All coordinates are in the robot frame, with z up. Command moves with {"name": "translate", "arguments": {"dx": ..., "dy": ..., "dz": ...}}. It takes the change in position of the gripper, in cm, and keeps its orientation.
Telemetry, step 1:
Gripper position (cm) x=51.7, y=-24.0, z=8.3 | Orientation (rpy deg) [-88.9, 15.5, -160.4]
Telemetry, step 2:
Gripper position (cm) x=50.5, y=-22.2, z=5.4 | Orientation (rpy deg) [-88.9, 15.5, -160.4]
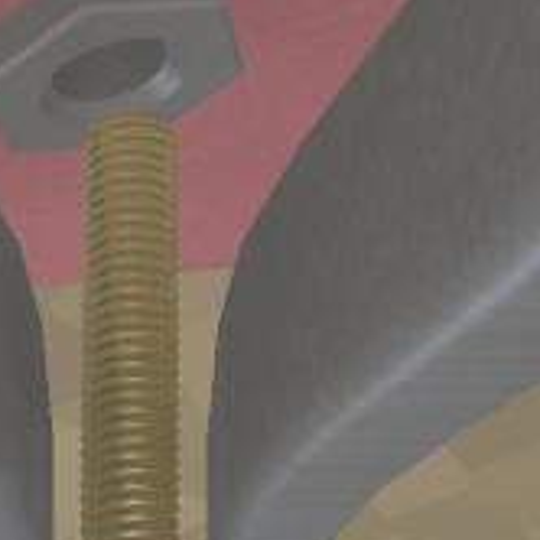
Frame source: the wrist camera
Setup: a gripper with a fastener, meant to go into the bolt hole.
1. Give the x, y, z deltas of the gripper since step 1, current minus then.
x=-1.2, y=1.8, z=-2.9
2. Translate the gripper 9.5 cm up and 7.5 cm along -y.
{"name": "translate", "arguments": {"dx": 0.0, "dy": -7.5, "dz": 9.5}}
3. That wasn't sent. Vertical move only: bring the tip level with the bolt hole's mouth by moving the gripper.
{"name": "translate", "arguments": {"dx": 0.0, "dy": 0.0, "dz": -0.4}}
